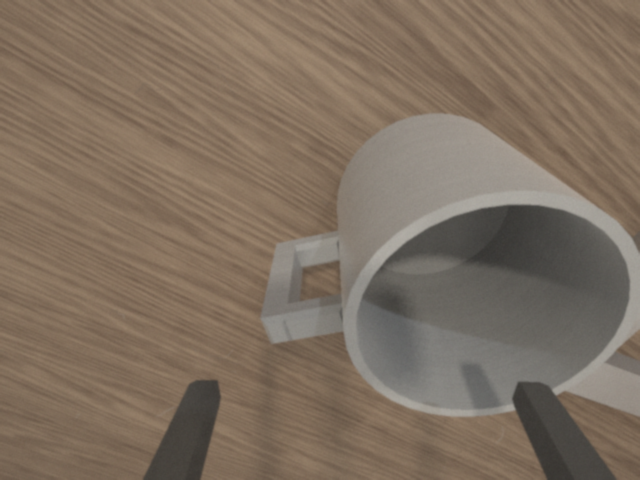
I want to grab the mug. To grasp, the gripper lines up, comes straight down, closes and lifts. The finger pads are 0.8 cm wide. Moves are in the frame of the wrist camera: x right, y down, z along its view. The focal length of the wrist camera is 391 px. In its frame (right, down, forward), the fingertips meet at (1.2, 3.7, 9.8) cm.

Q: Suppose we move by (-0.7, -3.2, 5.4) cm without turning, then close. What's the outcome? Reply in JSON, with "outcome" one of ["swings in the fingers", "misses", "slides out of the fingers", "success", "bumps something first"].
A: {"outcome": "success"}

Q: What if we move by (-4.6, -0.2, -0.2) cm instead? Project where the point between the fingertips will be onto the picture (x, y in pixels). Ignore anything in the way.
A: (178, 385)

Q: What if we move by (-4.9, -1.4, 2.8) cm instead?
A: (204, 313)

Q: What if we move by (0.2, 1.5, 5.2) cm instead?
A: (356, 376)

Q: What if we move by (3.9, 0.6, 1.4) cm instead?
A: (497, 392)

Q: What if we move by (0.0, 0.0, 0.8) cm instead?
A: (362, 377)
